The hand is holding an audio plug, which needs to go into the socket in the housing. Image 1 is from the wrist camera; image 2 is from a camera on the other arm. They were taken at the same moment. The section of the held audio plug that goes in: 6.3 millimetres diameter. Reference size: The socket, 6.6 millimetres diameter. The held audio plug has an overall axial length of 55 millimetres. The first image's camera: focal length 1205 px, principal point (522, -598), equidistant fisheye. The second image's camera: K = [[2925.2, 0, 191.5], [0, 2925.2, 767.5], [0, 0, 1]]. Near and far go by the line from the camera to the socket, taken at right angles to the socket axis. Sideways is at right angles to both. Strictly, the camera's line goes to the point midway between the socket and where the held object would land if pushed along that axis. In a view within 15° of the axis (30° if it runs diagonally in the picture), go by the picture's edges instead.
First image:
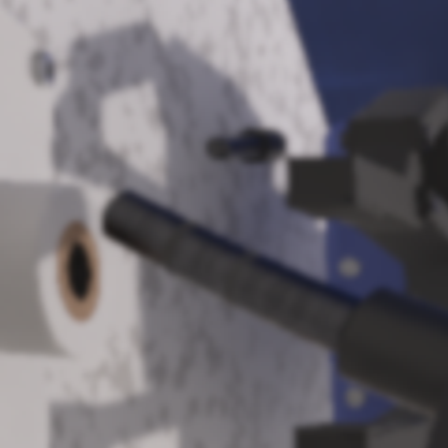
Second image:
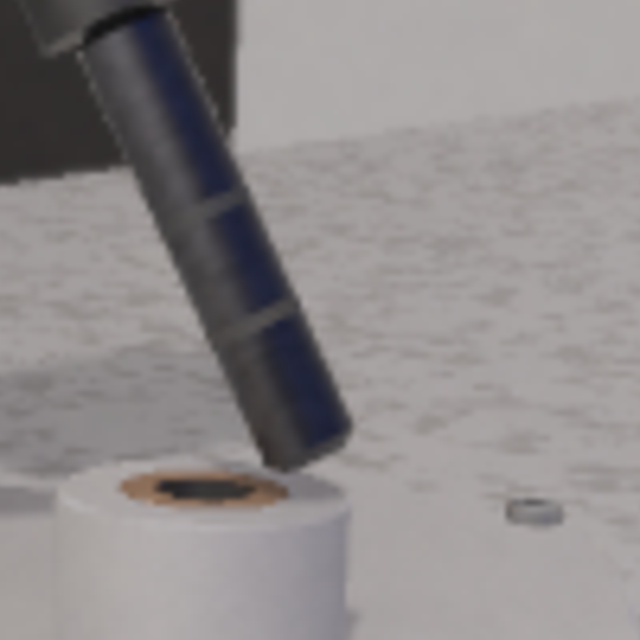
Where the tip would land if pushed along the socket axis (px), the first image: (89, 210)
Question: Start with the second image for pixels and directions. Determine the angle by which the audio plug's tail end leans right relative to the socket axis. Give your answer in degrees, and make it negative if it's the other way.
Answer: -27.0
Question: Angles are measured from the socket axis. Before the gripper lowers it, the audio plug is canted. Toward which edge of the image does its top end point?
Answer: Left
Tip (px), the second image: (316, 459)
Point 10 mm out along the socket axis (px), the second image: (209, 336)
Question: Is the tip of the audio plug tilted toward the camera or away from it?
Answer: toward
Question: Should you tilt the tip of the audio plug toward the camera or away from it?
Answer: away
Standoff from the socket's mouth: 2.8 mm
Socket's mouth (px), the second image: (203, 489)
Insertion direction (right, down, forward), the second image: [-0.04, 0.95, 0.32]
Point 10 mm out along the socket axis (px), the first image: (172, 274)
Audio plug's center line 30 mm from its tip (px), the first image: (365, 332)
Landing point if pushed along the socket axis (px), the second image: (313, 502)
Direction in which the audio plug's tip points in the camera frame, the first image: [-0.91, -0.08, 0.41]
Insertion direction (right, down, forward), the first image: [-0.99, 0.15, -0.01]
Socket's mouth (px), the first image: (79, 271)
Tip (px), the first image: (114, 211)
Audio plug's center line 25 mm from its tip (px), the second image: (151, 93)
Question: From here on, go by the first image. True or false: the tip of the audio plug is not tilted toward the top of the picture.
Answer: False
